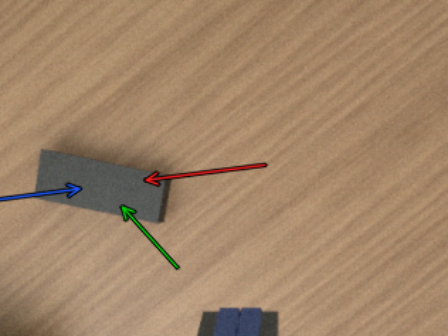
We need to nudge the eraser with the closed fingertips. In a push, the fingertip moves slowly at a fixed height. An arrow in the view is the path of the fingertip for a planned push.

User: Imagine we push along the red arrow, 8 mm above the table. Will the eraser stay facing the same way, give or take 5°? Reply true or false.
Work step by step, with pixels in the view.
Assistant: The push goes from (265, 165) to (146, 180).
In the view, it goes mostly left.
The center of mass is at (104, 186).
The push's line passes through the center of mass.
Pushing left, through the center of mass, slides it with almost no turn.
Answer: true
